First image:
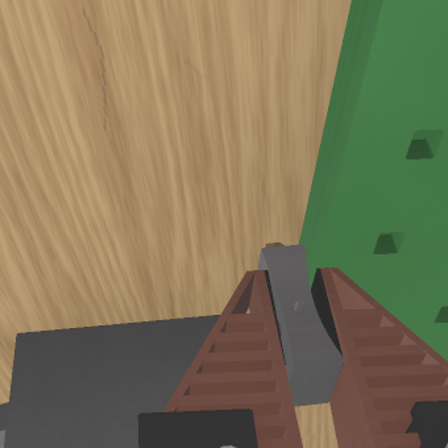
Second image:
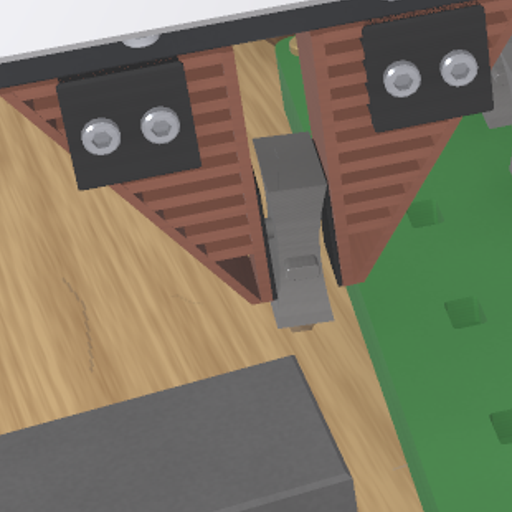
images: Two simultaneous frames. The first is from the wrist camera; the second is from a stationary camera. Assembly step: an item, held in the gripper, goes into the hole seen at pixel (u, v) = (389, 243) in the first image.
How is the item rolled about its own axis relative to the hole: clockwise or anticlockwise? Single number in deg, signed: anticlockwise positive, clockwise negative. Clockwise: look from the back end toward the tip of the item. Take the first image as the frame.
-1
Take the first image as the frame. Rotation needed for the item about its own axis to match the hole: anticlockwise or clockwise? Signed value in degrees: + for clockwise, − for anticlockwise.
-1
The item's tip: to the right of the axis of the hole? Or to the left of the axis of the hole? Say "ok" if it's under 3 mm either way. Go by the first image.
Left
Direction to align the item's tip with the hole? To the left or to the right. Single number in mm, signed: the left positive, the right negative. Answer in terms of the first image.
-23
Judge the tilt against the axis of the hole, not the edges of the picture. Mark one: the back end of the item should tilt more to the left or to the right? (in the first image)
left
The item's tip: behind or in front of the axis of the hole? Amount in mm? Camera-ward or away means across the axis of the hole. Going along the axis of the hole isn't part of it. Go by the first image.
11 mm in front
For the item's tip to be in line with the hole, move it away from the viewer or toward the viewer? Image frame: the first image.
Away
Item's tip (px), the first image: (272, 249)
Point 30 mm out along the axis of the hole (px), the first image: (437, 380)
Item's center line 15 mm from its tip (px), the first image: (291, 314)
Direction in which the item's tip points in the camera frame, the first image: [-0.12, -0.68, 0.72]
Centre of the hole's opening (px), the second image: (465, 312)
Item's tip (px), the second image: (299, 323)
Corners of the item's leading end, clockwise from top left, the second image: (287, 316), (307, 313), (312, 329), (291, 332)
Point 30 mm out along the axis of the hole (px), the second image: (447, 147)
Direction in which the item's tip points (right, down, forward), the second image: [0.00, 0.84, 0.55]
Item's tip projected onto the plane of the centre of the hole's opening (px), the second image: (301, 336)
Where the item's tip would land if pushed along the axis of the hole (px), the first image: (270, 239)
